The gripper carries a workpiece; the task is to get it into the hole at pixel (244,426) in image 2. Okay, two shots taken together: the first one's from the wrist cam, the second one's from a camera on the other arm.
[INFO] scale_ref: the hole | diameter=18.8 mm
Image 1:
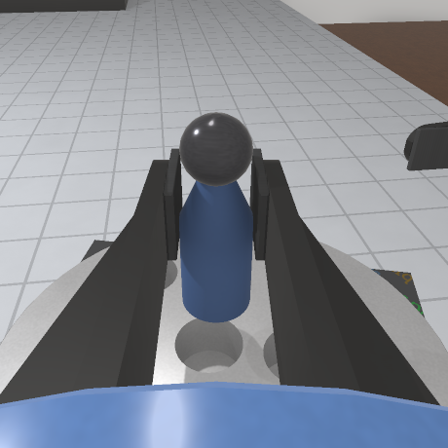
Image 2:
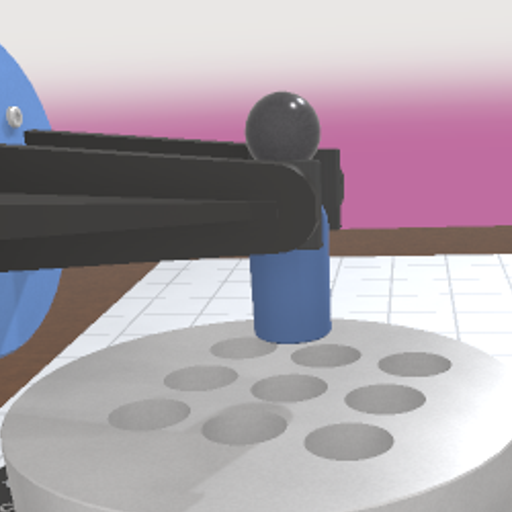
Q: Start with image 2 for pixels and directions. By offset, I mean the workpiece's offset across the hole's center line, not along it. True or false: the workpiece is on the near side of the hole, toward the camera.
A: False
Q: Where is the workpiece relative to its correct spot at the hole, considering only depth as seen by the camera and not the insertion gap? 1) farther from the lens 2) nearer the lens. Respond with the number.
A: 1
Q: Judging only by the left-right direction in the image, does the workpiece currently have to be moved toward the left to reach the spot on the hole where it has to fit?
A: Yes
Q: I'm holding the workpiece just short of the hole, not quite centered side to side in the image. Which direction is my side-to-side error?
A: Rightward.
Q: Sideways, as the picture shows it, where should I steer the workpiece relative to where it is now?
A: Further left
